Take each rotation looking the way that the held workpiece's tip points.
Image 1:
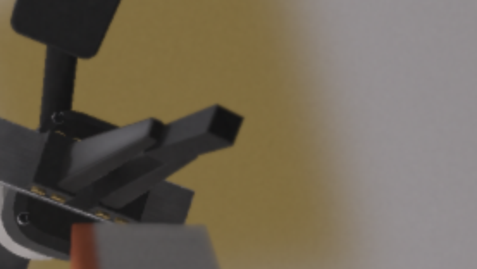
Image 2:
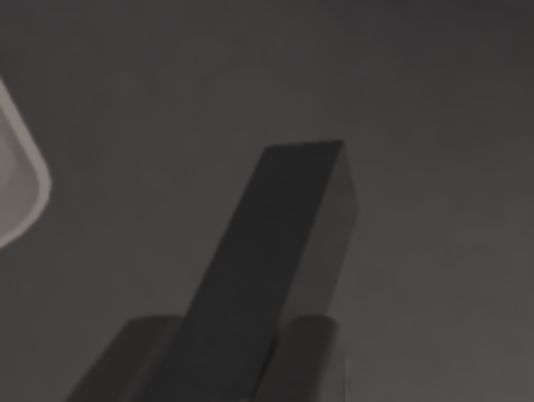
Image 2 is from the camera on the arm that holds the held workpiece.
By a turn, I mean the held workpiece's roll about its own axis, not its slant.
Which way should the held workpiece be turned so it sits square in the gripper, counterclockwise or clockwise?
Clockwise
